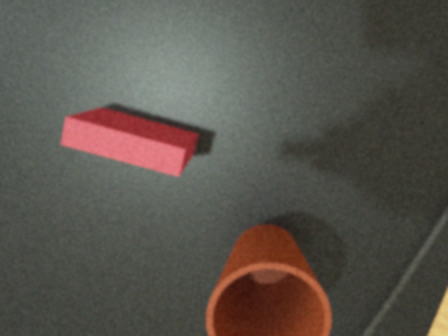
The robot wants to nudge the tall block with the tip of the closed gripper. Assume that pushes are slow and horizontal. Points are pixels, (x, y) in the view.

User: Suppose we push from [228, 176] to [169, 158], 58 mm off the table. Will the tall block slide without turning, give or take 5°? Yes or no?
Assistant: Yes

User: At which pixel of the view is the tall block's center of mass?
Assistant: [136, 138]
